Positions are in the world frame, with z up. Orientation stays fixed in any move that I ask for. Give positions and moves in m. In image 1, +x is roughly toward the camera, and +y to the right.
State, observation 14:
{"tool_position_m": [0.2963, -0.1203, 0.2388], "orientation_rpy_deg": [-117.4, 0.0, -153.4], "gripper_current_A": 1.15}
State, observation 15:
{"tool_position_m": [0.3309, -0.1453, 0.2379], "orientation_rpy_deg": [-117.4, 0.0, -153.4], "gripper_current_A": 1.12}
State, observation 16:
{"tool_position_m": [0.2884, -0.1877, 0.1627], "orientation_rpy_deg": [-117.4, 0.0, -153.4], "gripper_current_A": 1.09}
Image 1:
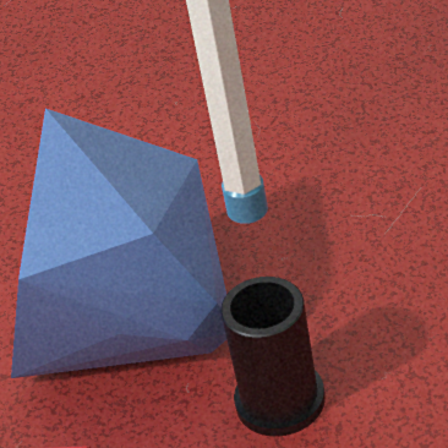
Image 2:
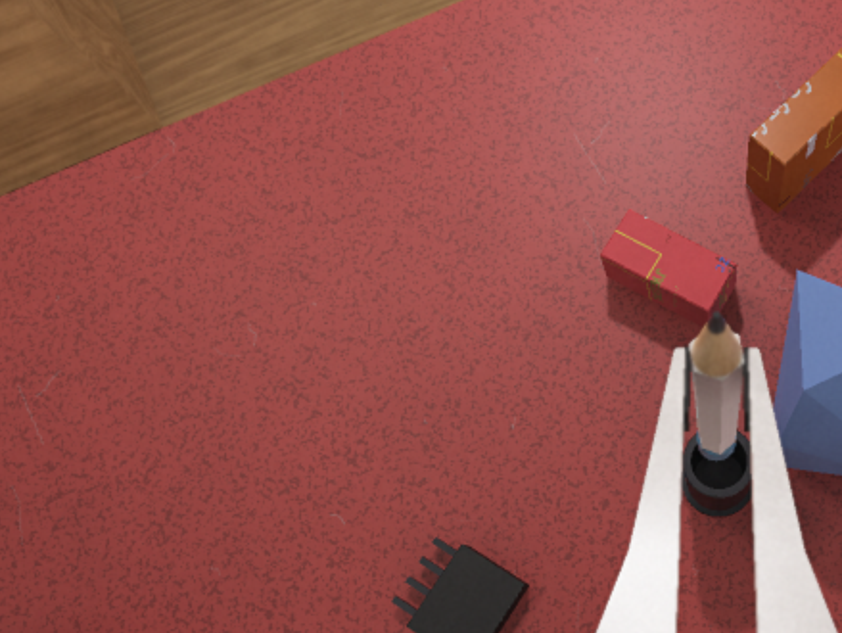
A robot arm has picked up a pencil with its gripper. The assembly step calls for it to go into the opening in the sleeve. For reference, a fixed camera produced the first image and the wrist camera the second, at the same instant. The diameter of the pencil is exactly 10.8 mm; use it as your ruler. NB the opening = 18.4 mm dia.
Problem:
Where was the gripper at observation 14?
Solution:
[0.2963, -0.1203, 0.2388]

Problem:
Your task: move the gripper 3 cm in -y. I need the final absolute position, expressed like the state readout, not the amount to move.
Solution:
[0.2884, -0.2177, 0.1627]

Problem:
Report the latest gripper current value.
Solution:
1.09 A

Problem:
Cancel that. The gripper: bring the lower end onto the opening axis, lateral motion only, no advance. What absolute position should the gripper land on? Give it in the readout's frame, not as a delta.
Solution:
[0.2880, -0.1887, 0.1627]
